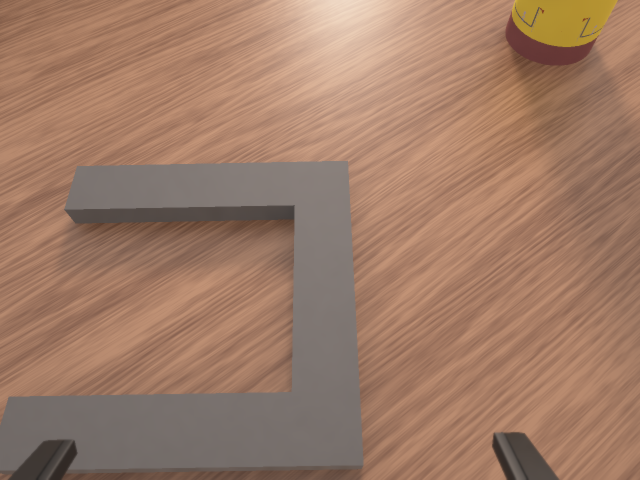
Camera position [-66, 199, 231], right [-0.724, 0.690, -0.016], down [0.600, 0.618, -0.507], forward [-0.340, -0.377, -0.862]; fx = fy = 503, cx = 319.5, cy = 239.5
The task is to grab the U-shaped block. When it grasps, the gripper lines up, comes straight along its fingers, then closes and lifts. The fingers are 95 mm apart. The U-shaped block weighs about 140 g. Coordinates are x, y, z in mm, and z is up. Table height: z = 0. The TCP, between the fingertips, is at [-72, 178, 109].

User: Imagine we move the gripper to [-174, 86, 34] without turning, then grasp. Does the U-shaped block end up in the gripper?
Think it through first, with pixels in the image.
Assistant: Open fingertips: [230, 172] and [422, 168]
Their height above the table: 34 mm
Way in: clear.
Between the pads: nothing. They close 24 mm to the side of it.
Answer: No.
